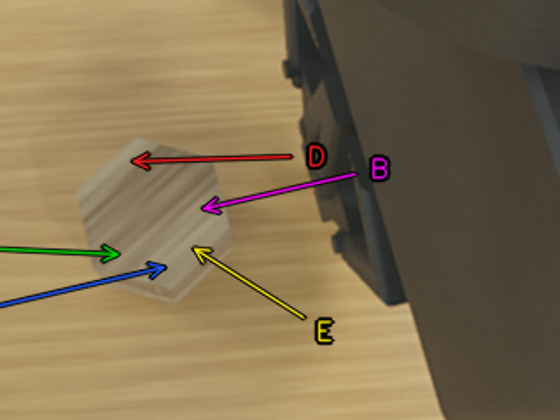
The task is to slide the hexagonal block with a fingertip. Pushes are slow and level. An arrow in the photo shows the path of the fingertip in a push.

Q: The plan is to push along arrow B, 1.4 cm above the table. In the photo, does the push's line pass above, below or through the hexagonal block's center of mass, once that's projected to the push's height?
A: Through it

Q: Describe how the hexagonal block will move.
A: It slides along with almost no turn.
